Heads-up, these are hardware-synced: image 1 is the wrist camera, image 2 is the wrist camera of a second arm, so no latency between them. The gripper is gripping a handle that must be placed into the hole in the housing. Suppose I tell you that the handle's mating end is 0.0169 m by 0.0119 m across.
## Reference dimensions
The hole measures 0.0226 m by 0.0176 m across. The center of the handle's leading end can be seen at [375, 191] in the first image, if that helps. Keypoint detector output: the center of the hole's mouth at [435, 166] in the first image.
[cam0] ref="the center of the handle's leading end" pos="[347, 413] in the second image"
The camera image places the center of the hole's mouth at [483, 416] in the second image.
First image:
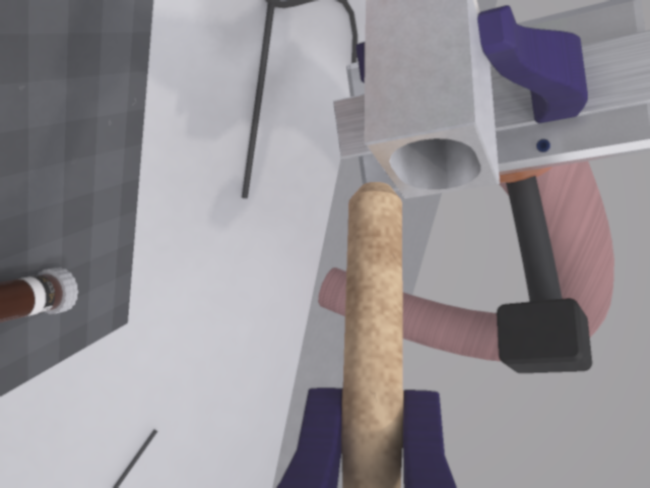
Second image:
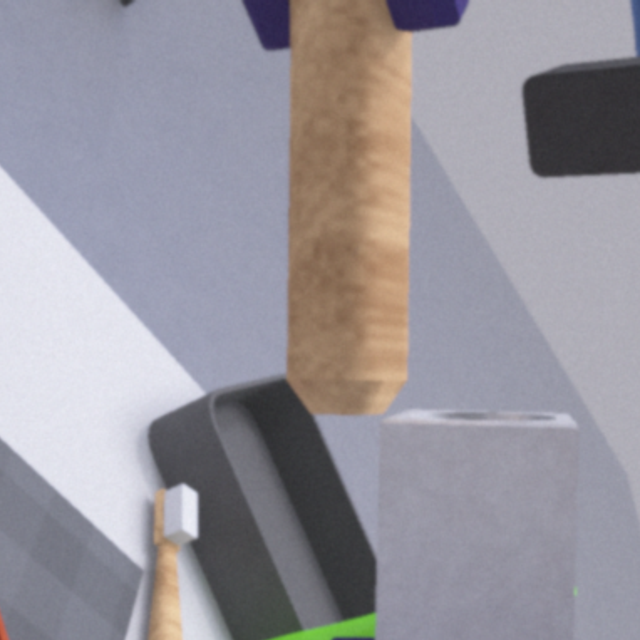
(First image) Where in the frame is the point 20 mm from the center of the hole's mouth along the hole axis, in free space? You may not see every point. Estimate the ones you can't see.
[439, 255]
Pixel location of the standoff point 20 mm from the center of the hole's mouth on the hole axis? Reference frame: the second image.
[487, 253]
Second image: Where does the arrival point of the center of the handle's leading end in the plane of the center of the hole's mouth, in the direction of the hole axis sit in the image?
[347, 415]
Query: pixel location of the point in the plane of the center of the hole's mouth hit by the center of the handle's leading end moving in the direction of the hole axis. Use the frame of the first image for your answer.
[375, 191]
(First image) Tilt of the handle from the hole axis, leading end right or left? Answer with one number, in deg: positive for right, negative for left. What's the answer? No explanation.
1
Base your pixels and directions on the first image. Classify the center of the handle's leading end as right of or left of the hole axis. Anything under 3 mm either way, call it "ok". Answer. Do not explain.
left
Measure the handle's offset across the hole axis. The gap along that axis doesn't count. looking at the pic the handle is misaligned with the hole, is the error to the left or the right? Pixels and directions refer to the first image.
to the left
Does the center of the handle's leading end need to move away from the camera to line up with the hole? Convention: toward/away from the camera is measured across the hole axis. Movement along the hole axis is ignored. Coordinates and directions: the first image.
no
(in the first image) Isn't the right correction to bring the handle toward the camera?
Yes
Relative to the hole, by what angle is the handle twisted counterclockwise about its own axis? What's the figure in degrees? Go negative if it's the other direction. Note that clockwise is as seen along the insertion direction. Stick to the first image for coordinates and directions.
-17
